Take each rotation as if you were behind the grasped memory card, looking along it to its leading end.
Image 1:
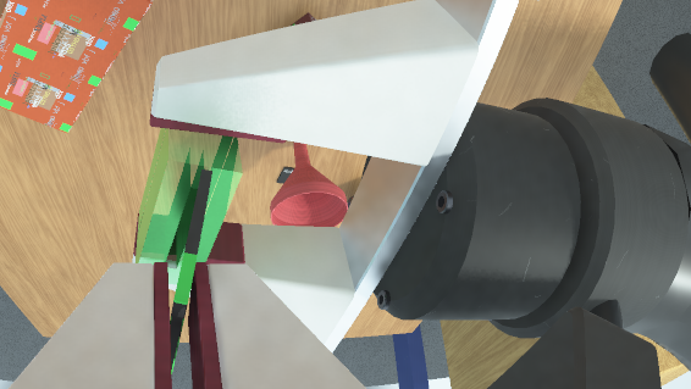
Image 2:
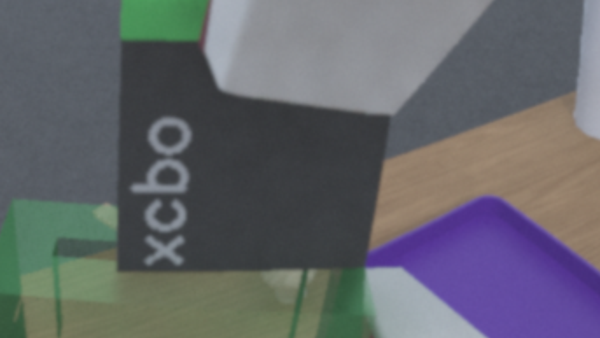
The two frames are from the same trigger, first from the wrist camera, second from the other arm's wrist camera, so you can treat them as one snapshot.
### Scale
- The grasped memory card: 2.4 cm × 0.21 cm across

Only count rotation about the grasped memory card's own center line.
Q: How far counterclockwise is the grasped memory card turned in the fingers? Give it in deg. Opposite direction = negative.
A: -3
